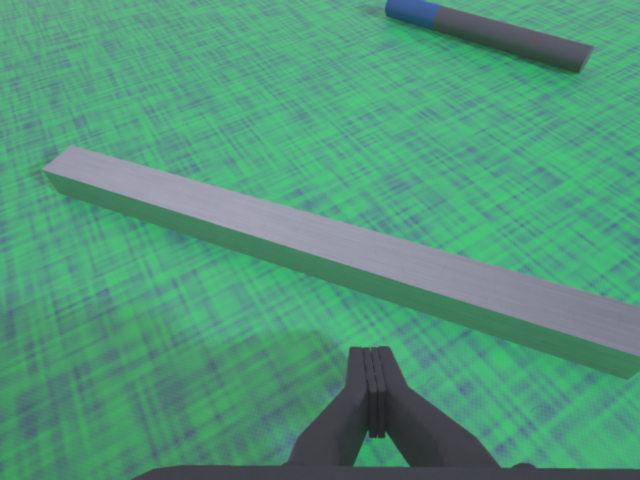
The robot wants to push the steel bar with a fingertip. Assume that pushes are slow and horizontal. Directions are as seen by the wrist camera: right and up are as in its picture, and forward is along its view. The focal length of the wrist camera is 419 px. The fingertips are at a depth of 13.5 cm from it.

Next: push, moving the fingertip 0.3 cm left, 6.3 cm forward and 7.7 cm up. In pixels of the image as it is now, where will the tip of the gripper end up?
(348, 163)

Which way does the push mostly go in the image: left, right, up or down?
up

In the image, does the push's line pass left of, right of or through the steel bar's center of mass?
Right of it

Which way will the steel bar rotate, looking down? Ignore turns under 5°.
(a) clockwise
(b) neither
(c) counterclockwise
c
